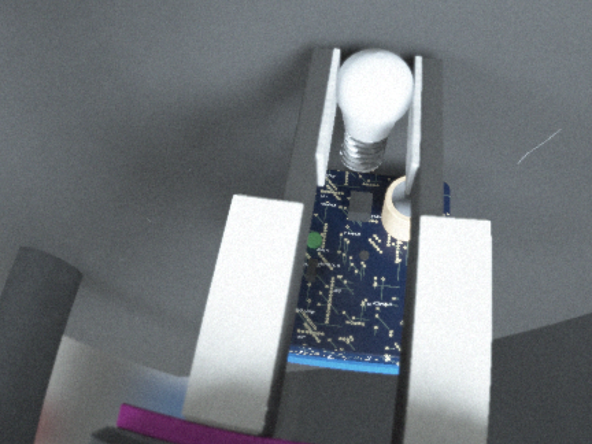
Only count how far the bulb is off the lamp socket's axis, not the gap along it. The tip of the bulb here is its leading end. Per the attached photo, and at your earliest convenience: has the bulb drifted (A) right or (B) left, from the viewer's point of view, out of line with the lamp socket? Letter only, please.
B
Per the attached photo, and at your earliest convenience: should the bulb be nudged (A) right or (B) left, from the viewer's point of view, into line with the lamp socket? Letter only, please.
A
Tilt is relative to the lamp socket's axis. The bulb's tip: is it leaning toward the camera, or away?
toward
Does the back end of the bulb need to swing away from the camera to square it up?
No
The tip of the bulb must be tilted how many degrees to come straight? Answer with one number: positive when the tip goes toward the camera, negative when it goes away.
-11°
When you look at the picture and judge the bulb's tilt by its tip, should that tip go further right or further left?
The tip should go further right.
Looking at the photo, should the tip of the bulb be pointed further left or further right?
It should be pointed further right.
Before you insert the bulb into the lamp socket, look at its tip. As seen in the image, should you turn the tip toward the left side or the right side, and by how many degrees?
The right side, 2 degrees
